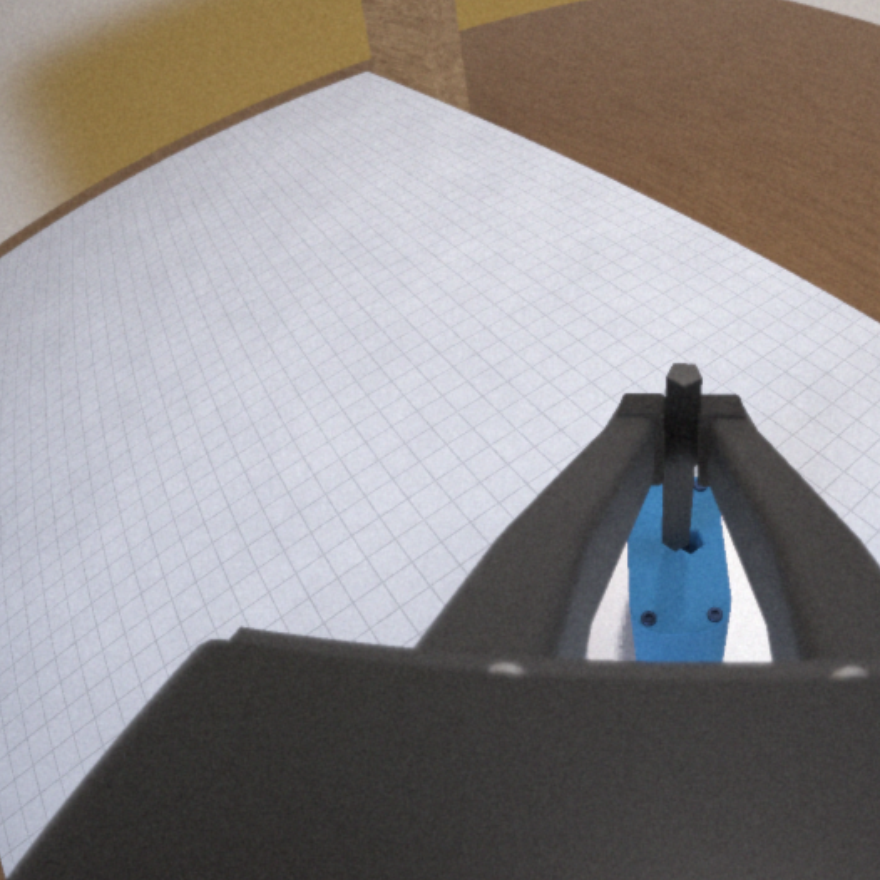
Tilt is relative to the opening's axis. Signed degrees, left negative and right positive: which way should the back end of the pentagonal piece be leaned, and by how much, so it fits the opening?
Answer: -2°
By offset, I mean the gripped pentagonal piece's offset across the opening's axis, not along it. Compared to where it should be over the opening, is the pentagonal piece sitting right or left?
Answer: left
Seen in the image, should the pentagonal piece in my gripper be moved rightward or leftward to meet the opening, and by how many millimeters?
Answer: Rightward, 4.2 mm
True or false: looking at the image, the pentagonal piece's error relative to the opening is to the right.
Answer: False
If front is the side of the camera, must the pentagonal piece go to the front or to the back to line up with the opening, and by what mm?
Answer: To the back, 3.3 mm.
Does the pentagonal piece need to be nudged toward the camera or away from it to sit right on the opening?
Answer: Away from it
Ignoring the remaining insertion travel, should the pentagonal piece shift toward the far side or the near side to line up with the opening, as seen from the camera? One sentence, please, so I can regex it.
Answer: It should shift toward the far side.
